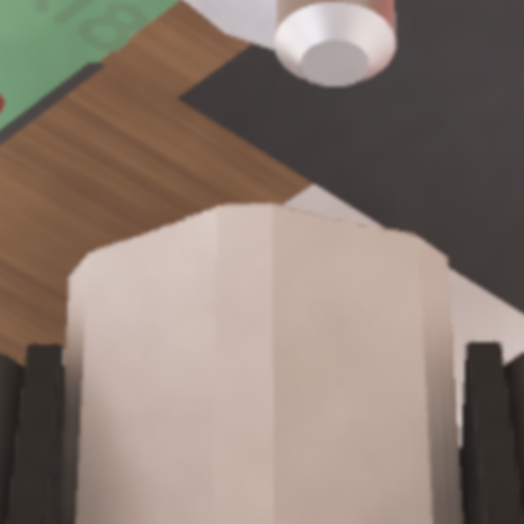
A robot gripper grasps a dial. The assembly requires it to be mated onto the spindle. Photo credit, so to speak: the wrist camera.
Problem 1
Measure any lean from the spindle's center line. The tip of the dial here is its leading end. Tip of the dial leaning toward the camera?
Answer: Yes
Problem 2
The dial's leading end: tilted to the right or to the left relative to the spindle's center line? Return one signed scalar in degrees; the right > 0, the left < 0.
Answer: -2
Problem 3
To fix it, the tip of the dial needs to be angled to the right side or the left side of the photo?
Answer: It needs to be angled to the right side.
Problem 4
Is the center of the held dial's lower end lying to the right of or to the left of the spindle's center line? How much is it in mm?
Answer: 3.8 mm left
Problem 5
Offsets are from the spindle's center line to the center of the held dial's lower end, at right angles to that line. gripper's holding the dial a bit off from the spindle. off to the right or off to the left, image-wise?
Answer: to the left
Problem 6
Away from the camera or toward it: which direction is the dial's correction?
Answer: Toward the camera.
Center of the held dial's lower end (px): (265, 298)
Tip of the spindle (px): (334, 63)
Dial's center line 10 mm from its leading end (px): (265, 466)
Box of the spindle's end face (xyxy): [300, 39, 369, 86]
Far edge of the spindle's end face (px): (334, 86)
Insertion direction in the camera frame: [0.02, -0.68, 0.73]
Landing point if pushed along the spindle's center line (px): (269, 159)
